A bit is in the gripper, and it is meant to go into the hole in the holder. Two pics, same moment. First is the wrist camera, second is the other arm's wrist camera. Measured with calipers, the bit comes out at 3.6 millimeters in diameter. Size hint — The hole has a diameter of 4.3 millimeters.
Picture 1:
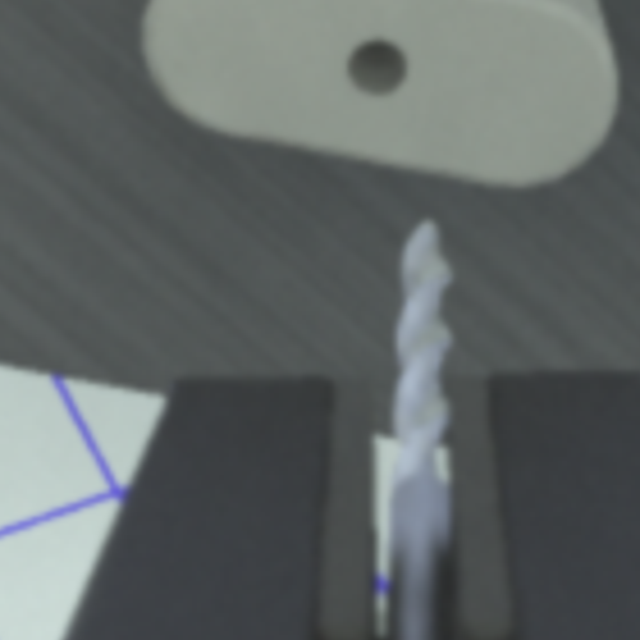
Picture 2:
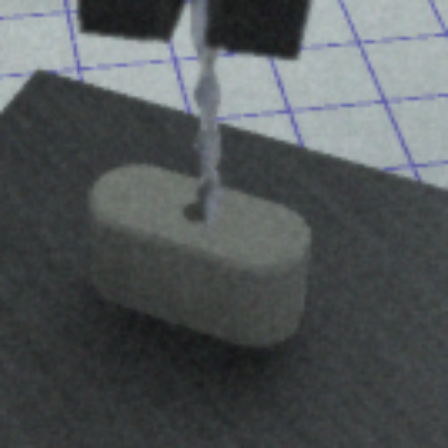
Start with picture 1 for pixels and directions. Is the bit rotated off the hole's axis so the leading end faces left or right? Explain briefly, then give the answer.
Leading end at (428, 244)
30 mm back along its center line: (421, 482)
If it were straight, that would be at (436, 465)
The difference has a component of 15.7 px left
At about 17.42 px/mm, that's 15.7 / 17.42 = 0.9 mm
Its back end leans asin(0.9 / 30) = 2° that way, so its leading end points right
Answer: Right
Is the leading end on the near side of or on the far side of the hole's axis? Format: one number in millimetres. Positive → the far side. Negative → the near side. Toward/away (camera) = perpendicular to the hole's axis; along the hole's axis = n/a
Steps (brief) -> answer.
Picture 1: leading end at (428, 244), hole at (377, 67)
Picture 2: leading end at (209, 218), hole at (197, 212)
Let g be the gap along the axis, d the offset away from picture 1's camera, and s the offset to the right in picture 1
s ≈ 3.4 mm
In picture 1 it looks 12.2 mm out along the axis: 0.35 g + 0.94 d - 0.03 s = 12.2
In picture 2 it looks -0.7 mm out along the axis: 0.72 g - 0.69 d - 0.11 s = -0.7
Solving: g = 8.9 mm, d = 9.8 mm
Answer: 9.8
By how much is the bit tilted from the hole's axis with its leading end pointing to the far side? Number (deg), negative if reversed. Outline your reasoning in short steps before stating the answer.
If it were straight, the bit would be seen about 25° from end-on
It's seen about 27° from end-on
Its back end leans 27 - 25 = 2° to the far side, so its leading end points to the near side
Answer: -2
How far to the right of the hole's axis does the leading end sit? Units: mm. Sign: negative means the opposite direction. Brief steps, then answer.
Leading end at (428, 244), hole at (377, 67)
Gap along the axis ≈ 8.9 mm
Pushed straight in, it lands at (426, 192)
Its miss has a component of 46.5 px right
Scale that way ≈ 13.86 px/mm
Offset = 46.5 / 13.86 = 3.4 mm
Answer: 3.4
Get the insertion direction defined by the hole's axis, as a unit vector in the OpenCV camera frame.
[-0.03, -0.45, 0.89]
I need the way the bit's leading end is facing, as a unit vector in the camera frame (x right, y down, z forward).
[0.00, -0.49, 0.87]
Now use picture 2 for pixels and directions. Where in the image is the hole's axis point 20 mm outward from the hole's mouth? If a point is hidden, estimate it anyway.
(199, 109)
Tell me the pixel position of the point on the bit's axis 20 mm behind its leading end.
(207, 110)
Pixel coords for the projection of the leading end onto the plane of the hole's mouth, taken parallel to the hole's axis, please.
(207, 262)
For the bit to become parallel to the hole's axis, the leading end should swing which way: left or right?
Left
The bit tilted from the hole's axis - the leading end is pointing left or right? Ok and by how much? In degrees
2 degrees right
